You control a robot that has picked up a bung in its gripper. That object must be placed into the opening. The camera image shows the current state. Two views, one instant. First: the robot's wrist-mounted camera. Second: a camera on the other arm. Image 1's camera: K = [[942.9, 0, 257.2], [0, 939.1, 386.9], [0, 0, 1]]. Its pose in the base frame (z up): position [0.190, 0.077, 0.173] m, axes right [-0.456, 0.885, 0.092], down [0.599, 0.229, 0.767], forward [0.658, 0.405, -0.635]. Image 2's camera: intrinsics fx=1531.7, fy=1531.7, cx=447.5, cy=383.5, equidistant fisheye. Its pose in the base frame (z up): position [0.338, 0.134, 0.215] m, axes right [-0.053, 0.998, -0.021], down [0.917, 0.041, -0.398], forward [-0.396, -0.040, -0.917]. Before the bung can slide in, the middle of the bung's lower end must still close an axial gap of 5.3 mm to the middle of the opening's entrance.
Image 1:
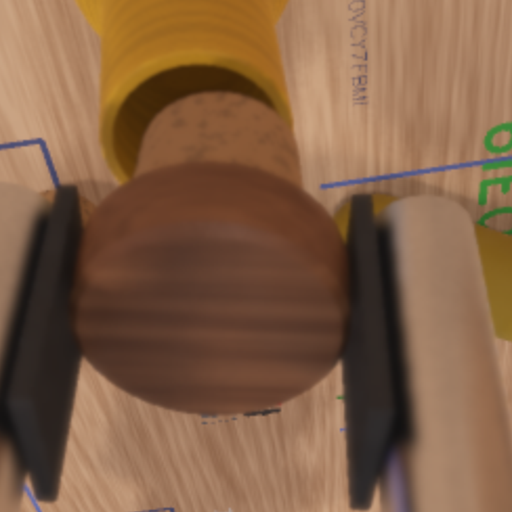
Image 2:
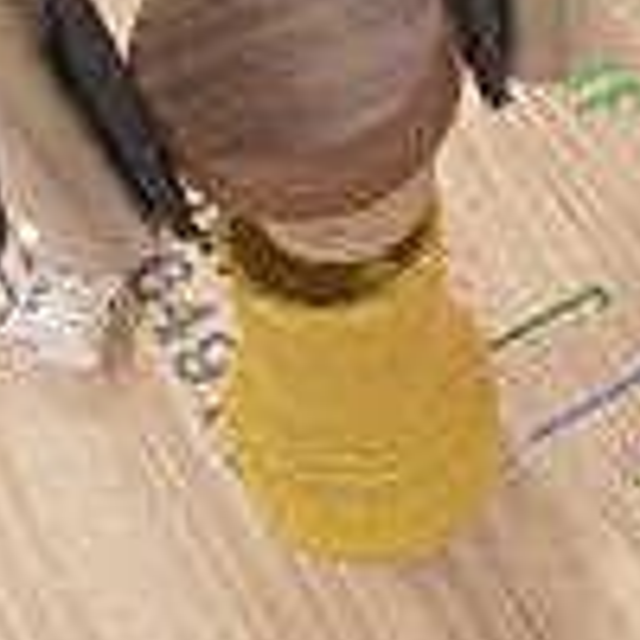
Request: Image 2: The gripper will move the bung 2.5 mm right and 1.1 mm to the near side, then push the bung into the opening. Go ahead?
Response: Not yet. That move goes the wrong way. Swing the bung's tail end 5.7° right, pivoting on its leading end. Shift the bung 2.5 mm left and 1.1 mm to the near side. Then guide it straight in.
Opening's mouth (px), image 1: (197, 140)
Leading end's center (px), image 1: (220, 161)
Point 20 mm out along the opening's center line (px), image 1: (206, 241)
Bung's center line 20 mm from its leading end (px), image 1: (213, 269)
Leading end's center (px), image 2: (342, 178)
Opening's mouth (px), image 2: (326, 215)
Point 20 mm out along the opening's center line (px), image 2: (307, 116)
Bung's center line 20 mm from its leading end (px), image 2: (306, 82)
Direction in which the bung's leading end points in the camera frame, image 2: [0.11, 0.35, 0.93]
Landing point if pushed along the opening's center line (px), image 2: (346, 203)
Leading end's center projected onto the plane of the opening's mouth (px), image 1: (217, 136)
